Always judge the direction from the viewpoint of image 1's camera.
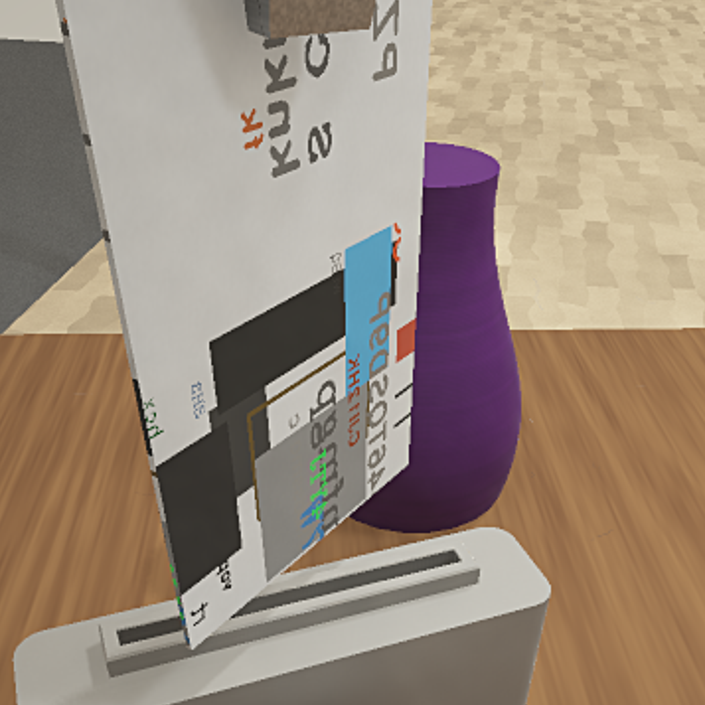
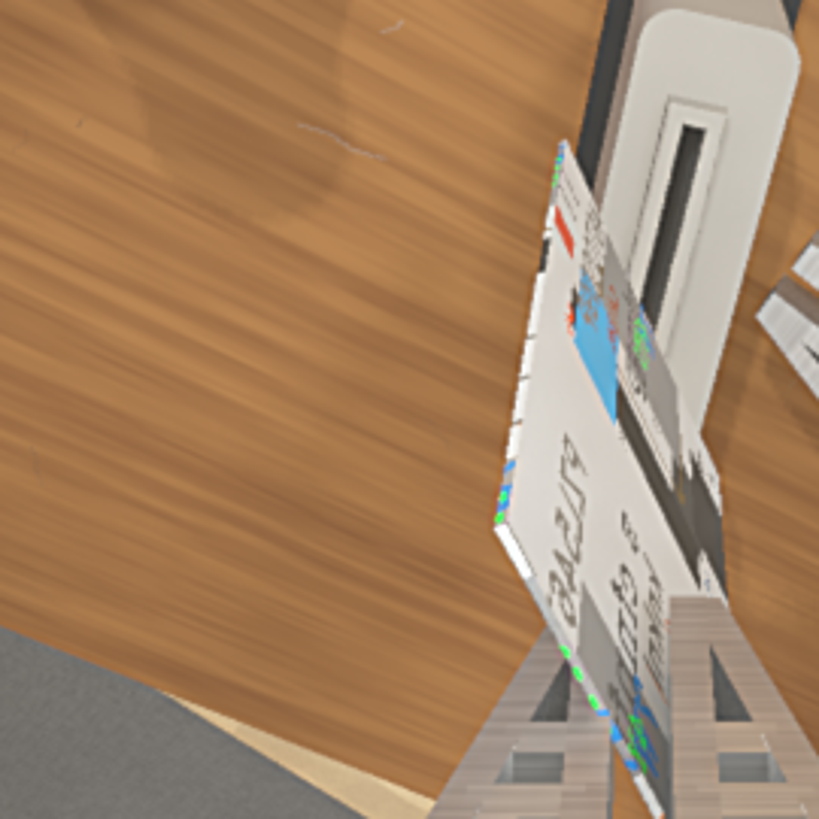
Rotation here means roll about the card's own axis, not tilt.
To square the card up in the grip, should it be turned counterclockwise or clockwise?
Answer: clockwise
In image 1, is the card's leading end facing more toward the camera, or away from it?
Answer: away
